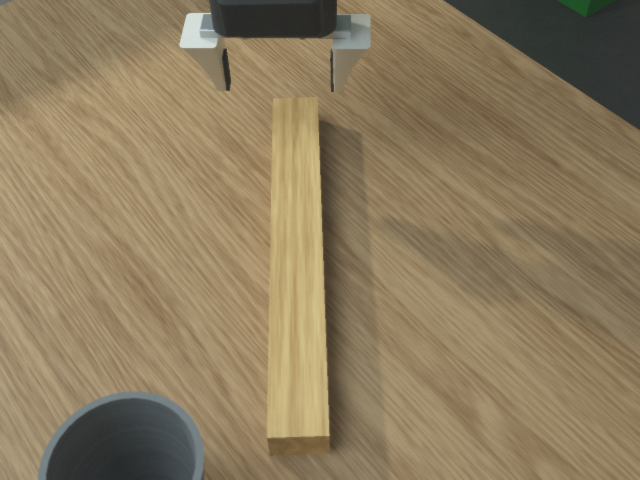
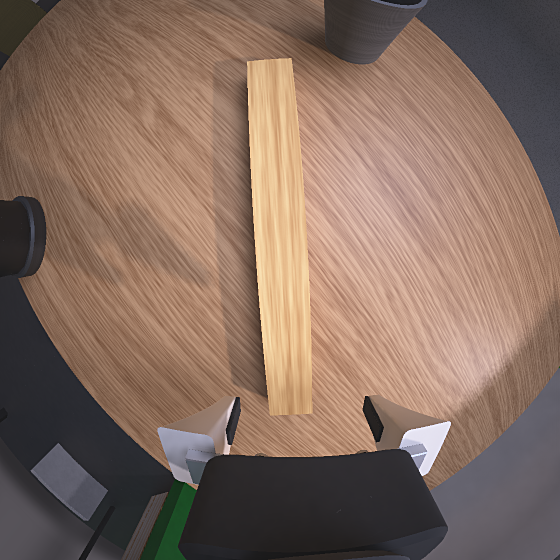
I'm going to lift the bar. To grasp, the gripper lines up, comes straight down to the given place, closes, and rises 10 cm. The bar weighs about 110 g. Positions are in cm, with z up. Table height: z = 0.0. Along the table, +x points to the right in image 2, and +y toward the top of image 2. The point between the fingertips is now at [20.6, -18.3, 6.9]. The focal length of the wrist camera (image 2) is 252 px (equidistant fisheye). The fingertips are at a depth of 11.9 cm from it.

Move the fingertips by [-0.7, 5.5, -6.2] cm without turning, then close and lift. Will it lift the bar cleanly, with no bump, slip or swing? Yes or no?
Yes

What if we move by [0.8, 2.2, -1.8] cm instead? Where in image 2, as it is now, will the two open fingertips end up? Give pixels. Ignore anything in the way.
[258, 352] and [373, 351]

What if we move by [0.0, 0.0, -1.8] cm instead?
[245, 385] and [355, 385]

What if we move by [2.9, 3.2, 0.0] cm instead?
[298, 351] and [422, 345]

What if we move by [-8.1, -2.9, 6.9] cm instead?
[66, 493] and [183, 541]
